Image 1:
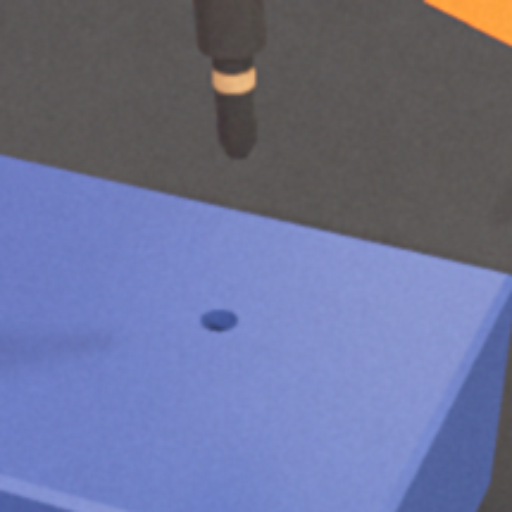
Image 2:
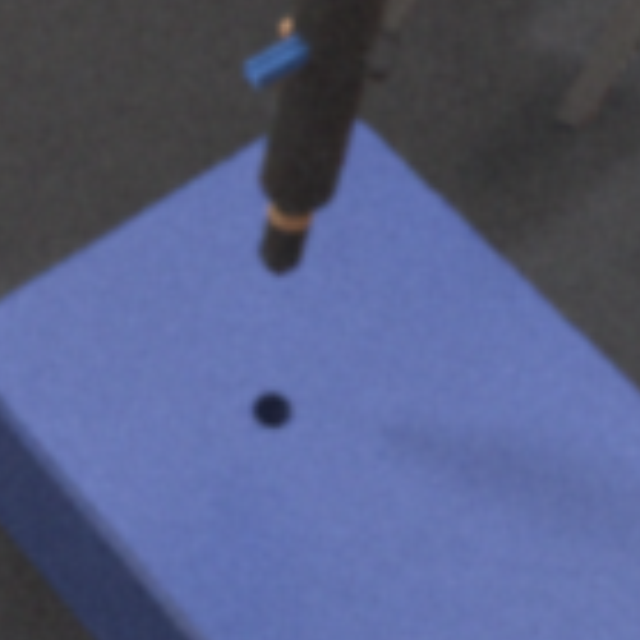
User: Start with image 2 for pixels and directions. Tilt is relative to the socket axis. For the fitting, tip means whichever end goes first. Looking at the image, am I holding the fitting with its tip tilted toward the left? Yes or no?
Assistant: Yes
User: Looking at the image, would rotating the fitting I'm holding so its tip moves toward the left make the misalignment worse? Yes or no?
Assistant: Yes
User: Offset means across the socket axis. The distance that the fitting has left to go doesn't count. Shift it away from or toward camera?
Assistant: Toward
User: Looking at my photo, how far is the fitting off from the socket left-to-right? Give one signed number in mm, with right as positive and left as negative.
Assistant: -1.8 mm
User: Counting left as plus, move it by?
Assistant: -1.8 mm
